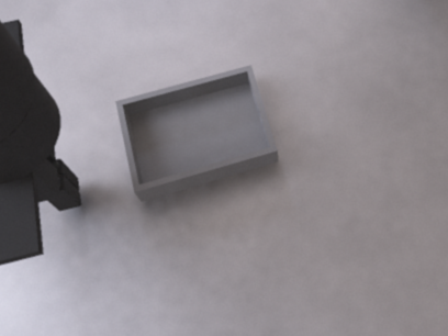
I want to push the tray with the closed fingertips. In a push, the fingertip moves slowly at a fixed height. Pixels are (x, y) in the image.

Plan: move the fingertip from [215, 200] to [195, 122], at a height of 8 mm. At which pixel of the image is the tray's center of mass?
[198, 133]

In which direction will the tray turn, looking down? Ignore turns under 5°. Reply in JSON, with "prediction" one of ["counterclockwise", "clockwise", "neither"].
{"prediction": "neither"}
